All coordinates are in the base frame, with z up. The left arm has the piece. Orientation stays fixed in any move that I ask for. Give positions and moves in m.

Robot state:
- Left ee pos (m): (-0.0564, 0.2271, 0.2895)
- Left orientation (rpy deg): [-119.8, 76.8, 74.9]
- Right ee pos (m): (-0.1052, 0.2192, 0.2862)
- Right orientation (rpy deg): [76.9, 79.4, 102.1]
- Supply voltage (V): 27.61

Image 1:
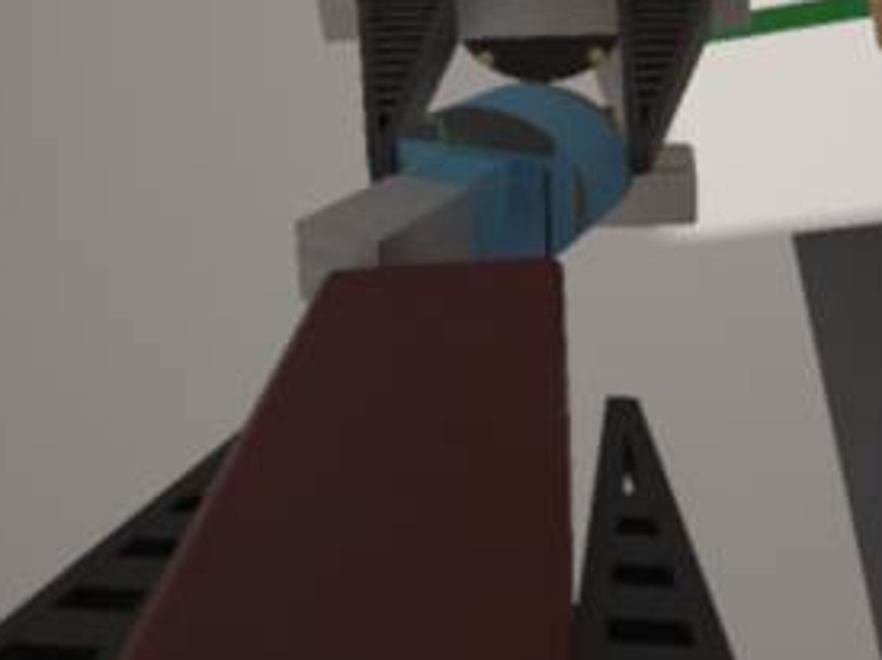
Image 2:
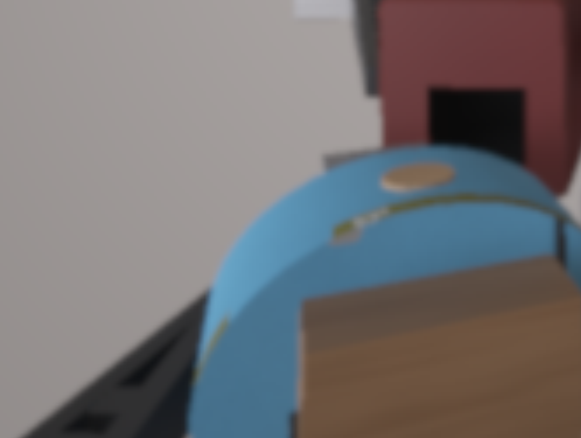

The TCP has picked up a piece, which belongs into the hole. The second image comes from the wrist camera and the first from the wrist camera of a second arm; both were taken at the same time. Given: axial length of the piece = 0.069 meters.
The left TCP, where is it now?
(-0.0564, 0.2271, 0.2895)
